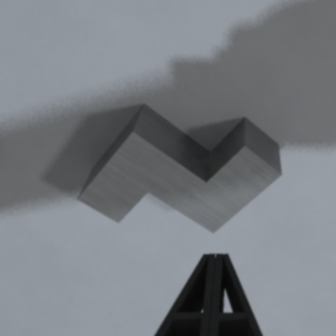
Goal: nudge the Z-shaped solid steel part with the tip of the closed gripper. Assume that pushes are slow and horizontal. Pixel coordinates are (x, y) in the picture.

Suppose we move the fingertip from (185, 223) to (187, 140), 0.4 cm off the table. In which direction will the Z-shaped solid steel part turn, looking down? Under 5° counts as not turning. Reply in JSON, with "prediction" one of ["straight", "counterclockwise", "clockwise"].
{"prediction": "counterclockwise"}
